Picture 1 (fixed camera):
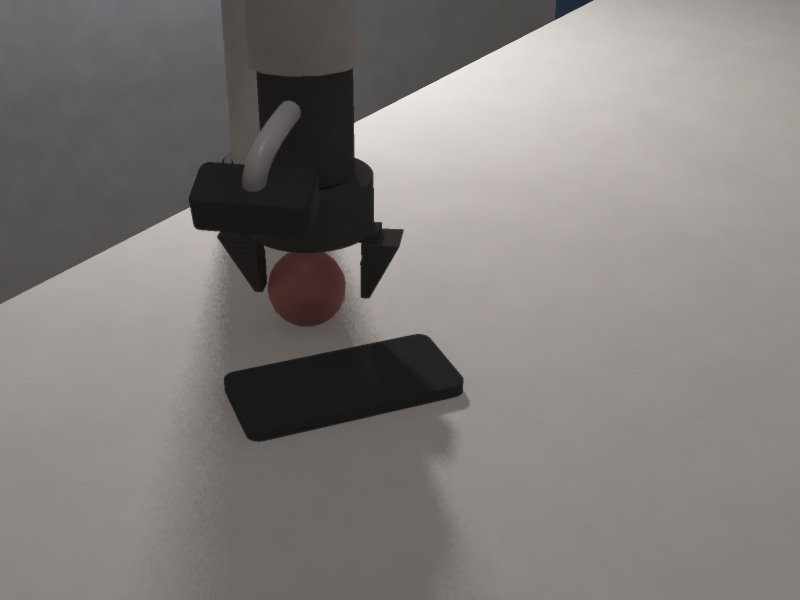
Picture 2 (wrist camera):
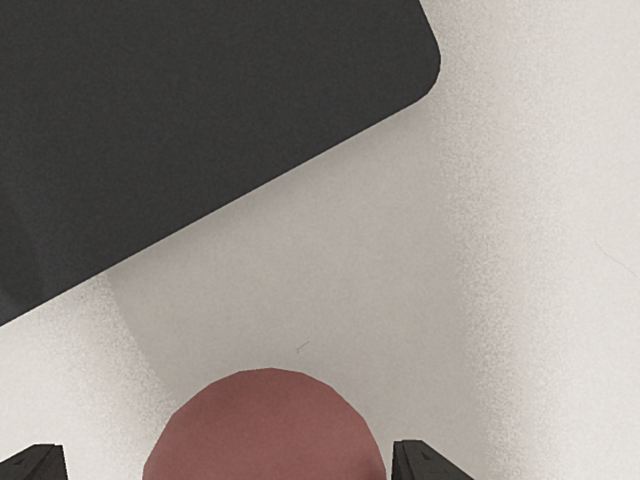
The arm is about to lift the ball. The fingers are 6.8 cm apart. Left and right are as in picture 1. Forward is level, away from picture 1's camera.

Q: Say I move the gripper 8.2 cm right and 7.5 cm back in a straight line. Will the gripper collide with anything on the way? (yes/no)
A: yes
